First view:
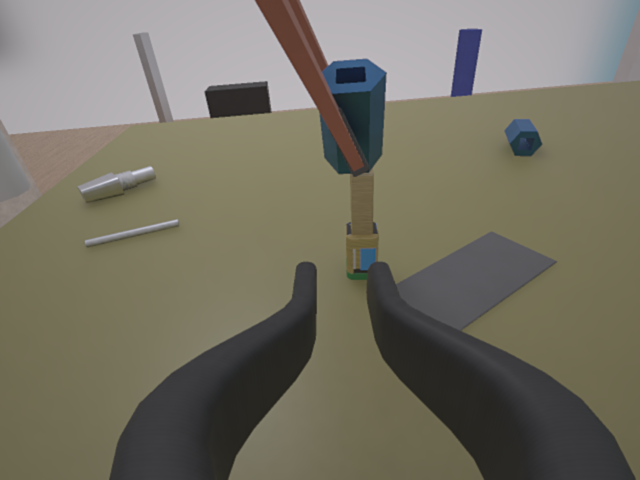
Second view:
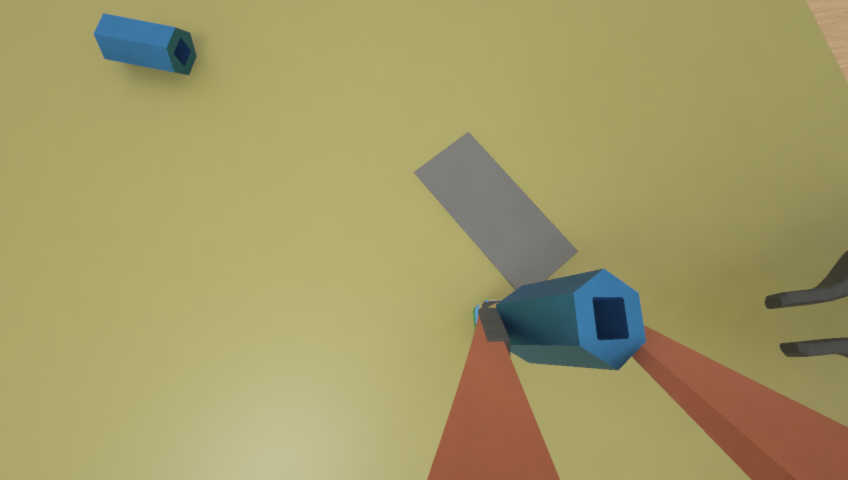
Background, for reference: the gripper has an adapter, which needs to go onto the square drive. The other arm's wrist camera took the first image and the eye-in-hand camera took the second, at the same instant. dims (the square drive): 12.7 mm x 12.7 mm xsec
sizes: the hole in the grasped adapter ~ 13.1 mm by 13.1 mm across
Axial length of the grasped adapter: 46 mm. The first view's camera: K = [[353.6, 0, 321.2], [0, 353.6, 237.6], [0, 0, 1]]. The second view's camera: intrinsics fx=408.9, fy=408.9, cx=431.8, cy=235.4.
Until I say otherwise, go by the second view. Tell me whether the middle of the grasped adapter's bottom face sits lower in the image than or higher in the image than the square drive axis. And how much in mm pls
4.6 mm lower

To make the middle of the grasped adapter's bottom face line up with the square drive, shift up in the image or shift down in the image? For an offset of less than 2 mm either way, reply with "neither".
up

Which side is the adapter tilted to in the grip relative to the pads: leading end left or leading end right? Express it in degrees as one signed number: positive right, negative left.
-24

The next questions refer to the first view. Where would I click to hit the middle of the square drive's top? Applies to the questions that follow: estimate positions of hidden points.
[361, 171]

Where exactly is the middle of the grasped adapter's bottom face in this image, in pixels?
[353, 156]

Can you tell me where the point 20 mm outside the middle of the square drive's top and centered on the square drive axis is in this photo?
[361, 135]

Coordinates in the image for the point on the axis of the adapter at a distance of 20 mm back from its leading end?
[352, 125]

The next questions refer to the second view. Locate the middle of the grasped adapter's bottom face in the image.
[524, 323]

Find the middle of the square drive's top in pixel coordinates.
[519, 313]

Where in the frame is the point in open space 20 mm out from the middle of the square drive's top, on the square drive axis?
[531, 309]

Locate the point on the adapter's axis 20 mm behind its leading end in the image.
[556, 321]

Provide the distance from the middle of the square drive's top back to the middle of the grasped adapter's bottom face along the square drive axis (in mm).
8.6

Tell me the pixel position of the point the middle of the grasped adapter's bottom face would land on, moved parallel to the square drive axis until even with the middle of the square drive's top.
[519, 324]

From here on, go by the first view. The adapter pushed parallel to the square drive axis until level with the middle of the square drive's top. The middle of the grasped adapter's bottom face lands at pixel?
[353, 171]

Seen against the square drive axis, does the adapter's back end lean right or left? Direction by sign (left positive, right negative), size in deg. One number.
0
